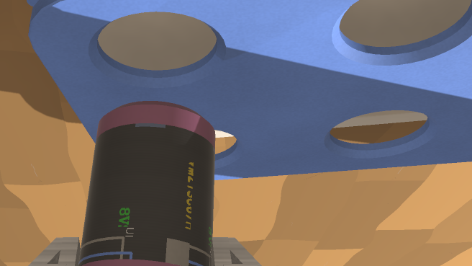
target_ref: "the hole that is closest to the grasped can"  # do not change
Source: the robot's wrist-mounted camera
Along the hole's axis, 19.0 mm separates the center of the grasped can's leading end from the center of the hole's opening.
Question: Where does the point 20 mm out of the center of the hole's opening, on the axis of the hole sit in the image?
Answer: (157, 126)
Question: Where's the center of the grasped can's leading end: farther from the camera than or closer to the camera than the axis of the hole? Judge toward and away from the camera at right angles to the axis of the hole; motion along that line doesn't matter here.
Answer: farther
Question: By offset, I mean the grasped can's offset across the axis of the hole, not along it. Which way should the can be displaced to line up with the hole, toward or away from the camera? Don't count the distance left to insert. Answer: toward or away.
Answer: toward
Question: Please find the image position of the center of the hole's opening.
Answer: (157, 53)
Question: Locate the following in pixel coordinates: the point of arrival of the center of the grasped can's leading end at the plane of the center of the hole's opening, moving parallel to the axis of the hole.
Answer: (157, 56)
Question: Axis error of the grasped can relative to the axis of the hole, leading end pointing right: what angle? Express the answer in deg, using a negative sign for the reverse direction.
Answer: 4
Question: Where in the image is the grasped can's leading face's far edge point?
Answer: (157, 145)
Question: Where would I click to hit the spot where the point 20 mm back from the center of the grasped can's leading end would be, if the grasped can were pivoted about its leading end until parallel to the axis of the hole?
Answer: (157, 208)
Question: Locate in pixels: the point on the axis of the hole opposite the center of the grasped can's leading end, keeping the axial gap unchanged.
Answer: (157, 122)
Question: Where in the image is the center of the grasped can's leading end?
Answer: (157, 124)
